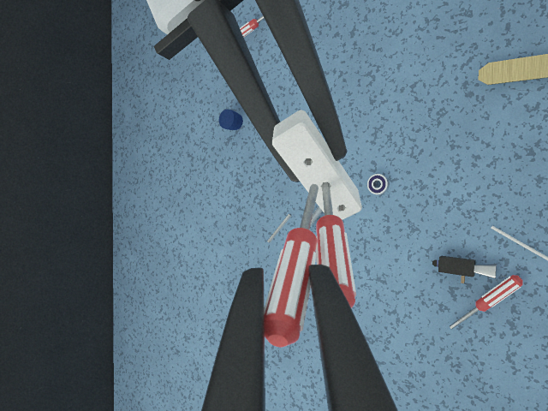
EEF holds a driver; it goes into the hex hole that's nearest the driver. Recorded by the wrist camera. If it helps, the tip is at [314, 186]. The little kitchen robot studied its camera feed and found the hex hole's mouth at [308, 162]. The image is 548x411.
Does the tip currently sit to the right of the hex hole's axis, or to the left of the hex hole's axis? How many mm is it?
2.1 mm right
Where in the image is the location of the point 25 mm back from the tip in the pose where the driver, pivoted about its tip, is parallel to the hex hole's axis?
[316, 221]
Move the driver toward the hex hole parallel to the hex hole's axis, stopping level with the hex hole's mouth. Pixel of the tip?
[313, 171]
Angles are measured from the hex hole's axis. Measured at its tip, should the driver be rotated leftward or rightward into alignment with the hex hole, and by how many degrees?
Leftward, 9°
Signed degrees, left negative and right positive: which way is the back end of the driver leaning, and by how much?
-9°
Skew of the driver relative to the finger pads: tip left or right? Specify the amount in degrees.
14° right
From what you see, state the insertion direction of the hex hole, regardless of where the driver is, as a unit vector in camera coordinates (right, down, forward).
[0.05, -0.57, 0.82]
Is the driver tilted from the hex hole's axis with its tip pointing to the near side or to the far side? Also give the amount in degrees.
1° to the near side
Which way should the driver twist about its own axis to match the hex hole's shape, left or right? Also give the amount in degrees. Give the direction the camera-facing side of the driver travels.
Unclear from this view: somewhere between 25° left and 7° right. A closer look or another angle would help.
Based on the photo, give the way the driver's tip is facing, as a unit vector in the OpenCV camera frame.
[0.21, -0.58, 0.78]
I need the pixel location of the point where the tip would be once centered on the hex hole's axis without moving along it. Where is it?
[309, 177]
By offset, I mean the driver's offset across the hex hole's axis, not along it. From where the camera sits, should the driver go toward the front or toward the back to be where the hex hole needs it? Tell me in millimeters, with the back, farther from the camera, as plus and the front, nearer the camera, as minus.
-5.0 mm
